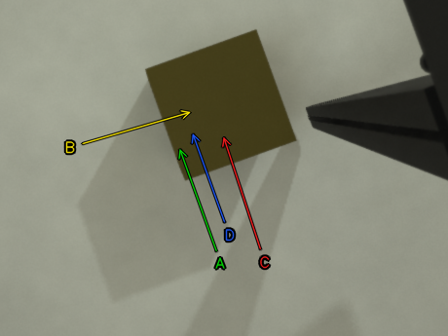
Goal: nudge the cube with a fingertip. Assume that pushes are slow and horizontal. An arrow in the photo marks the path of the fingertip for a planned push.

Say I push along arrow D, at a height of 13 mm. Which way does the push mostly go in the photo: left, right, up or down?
up

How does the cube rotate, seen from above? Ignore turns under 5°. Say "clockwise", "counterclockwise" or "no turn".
clockwise
